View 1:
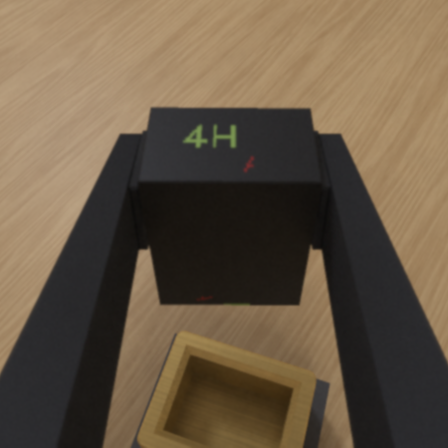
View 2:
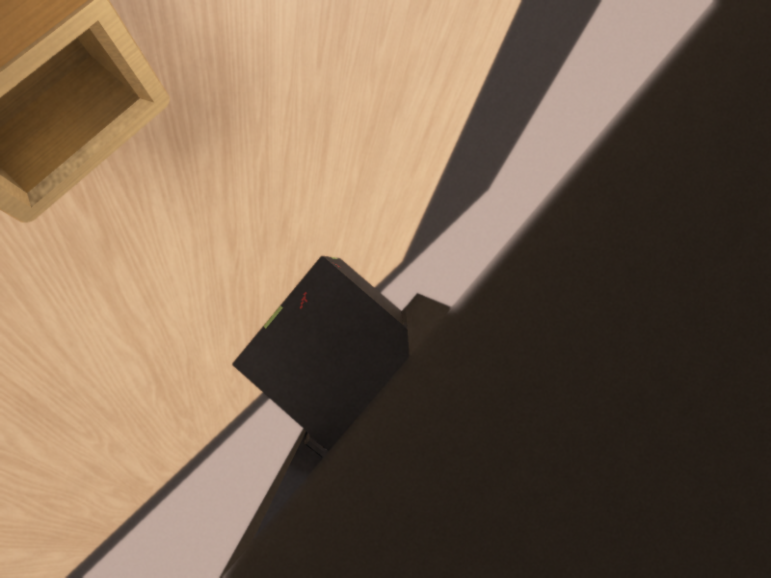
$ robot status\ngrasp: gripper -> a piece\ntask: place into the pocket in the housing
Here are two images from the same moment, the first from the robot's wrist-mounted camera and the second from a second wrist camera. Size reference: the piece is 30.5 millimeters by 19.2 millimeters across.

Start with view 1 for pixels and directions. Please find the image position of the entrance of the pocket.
(229, 407)

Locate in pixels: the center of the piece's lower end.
(230, 268)

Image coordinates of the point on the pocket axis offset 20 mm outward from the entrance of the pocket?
(229, 389)

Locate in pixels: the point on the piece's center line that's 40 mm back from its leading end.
(230, 144)

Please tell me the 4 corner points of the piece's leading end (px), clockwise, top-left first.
(168, 234), (292, 234), (299, 306), (160, 305)

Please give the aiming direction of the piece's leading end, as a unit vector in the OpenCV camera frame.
[-0.01, 0.71, 0.71]

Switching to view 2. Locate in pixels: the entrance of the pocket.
(61, 121)

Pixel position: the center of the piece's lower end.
(288, 307)

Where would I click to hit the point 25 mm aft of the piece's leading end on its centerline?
(371, 379)

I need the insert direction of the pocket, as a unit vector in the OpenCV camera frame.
[-0.75, -0.64, 0.17]

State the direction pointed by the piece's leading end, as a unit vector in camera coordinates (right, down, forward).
[-0.76, -0.65, 0.06]

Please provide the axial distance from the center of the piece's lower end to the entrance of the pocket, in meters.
0.062 m

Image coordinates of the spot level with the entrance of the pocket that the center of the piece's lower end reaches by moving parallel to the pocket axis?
(110, 144)

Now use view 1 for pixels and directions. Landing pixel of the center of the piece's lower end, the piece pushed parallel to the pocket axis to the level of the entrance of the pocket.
(231, 355)

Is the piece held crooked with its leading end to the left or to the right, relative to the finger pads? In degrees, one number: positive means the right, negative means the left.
-1

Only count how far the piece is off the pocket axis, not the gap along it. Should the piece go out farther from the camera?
No

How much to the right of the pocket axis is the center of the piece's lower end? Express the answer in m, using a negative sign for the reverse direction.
+0.001

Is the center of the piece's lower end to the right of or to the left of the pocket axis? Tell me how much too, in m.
Right, 0.001 m

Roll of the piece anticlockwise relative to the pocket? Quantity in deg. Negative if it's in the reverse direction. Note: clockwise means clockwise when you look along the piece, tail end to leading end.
+18

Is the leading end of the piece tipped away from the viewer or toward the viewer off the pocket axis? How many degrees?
Toward, 6°

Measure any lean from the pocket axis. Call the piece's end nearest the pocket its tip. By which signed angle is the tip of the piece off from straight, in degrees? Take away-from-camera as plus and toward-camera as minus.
-6°
